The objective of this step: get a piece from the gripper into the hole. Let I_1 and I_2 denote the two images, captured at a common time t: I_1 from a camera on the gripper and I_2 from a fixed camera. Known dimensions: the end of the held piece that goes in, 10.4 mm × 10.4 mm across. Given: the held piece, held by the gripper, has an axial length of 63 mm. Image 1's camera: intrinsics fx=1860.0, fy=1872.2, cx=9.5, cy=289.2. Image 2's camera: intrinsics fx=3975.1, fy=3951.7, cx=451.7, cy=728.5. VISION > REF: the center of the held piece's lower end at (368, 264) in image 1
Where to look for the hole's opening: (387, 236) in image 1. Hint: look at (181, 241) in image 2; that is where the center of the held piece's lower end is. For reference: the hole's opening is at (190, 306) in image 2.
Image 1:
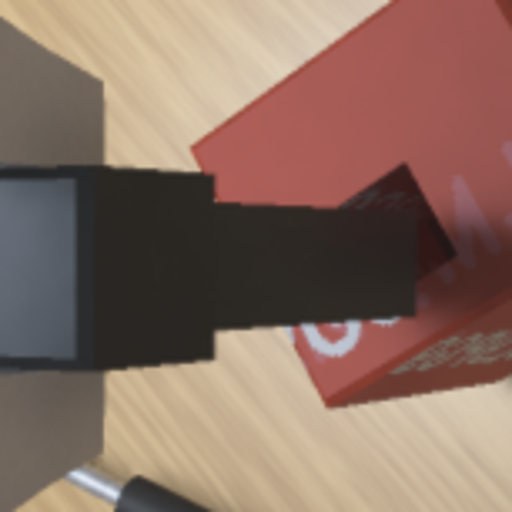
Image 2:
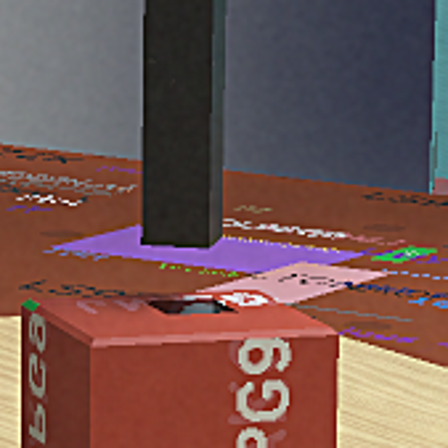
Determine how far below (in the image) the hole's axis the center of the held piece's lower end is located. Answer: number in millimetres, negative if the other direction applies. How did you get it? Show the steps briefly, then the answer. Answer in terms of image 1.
Tip at (368, 264), hole at (387, 236)
Gap along the axis ≈ 9.4 mm
Pushed straight in, it lands at (405, 263)
Its miss has a component of 27.1 px down in the image
Scale that way ≈ 9.65 px/mm
Offset = 27.1 / 9.65 = 2.8 mm
Answer: 2.8
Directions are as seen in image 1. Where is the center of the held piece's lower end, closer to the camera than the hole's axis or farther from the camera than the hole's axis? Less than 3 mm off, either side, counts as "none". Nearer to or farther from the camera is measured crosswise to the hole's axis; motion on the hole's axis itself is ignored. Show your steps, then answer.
Image 1: tip at (368, 264), hole at (387, 236)
Image 2: tip at (181, 241), hole at (190, 306)
Let g be the gap along the axis, d the offset away from image 1's camera, and s the offset downward in image 1
s ≈ 2.8 mm
In image 1 it looks 1.8 mm out along the axis: 0.4 g + 0.92 d - 0.02 s = 1.8
In image 2 it looks 9.8 mm out along the axis: 0.98 g - 0.04 d + 0.18 s = 9.8
Solving: g = 9.4 mm, d = -2.1 mm
Answer: none
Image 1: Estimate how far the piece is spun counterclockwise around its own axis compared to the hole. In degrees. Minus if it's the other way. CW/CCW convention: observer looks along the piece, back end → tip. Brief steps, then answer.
Across its tip, its midline runs from (368, 316) to (368, 211)
Matched to the hole, that would run from (392, 309) to (343, 219)
So it's rolled about 31° clockwise
Answer: -31
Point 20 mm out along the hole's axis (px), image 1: (302, 235)
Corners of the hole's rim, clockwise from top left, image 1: (319, 218), (405, 160), (458, 255), (369, 311)
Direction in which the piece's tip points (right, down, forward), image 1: [0.57, -0.02, 0.82]
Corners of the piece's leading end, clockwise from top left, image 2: (141, 245), (155, 234), (222, 237), (209, 249)
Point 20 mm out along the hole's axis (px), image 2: (192, 175)
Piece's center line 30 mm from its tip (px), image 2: (184, 42)
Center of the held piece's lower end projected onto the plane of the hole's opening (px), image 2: (180, 302)
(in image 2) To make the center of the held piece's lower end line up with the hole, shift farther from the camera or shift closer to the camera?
Closer
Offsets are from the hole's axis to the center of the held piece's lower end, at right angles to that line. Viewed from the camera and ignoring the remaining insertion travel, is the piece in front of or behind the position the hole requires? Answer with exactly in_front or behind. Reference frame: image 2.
behind
